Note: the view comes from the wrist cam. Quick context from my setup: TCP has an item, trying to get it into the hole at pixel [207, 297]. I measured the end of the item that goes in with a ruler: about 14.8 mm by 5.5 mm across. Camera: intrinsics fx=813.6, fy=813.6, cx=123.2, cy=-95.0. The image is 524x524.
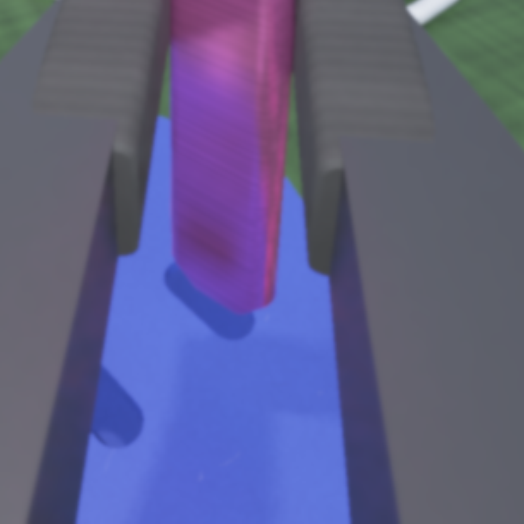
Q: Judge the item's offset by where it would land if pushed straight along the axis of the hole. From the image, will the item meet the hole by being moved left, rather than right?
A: Yes
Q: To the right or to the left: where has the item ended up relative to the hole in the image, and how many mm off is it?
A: To the right, 1.9 mm
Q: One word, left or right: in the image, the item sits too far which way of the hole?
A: right
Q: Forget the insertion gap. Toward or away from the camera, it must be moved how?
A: Away from the camera
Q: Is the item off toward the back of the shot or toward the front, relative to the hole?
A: Toward the front
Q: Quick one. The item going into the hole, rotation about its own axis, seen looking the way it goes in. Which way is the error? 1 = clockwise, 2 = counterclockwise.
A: 2
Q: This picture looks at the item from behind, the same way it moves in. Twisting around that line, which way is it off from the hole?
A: Counterclockwise.
